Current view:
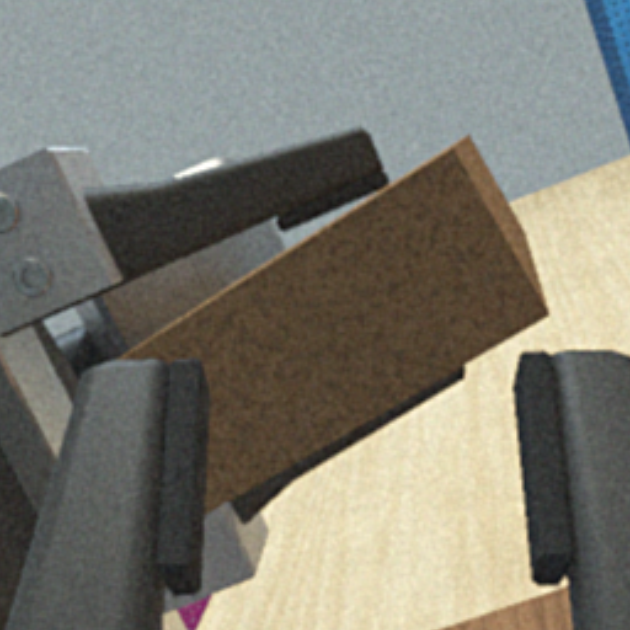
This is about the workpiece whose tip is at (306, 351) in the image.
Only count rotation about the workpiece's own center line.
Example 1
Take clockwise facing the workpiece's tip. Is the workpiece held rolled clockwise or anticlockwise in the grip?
Anticlockwise
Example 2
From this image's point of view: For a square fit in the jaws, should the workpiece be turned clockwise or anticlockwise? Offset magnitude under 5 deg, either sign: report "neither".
Clockwise
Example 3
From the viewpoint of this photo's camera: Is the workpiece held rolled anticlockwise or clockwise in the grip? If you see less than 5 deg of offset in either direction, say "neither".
Anticlockwise
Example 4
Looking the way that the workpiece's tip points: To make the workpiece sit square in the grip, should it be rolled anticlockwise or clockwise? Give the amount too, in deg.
Anticlockwise, 9 deg
